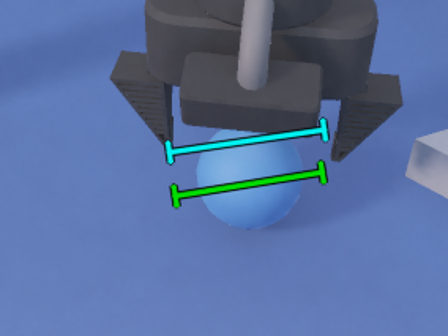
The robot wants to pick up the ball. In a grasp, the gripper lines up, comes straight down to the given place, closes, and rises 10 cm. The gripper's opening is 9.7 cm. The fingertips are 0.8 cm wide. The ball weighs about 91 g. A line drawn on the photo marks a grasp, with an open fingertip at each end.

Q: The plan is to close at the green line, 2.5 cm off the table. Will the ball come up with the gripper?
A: Yes
